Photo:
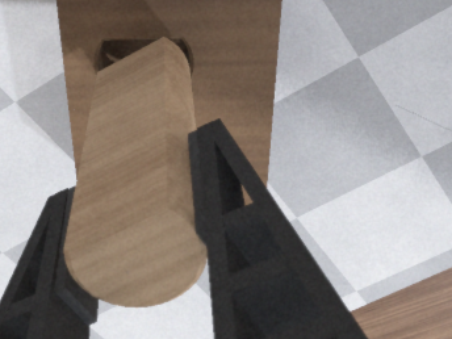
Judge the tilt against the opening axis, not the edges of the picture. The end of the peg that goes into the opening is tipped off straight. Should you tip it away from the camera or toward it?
toward
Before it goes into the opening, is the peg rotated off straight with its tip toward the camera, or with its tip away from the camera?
It's rotated with its tip away from the camera.
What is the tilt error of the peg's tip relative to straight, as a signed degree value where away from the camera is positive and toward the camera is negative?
+8°
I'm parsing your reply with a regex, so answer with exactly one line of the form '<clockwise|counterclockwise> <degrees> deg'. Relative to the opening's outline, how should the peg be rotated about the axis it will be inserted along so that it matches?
clockwise 28 deg
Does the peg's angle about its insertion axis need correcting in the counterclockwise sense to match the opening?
No.
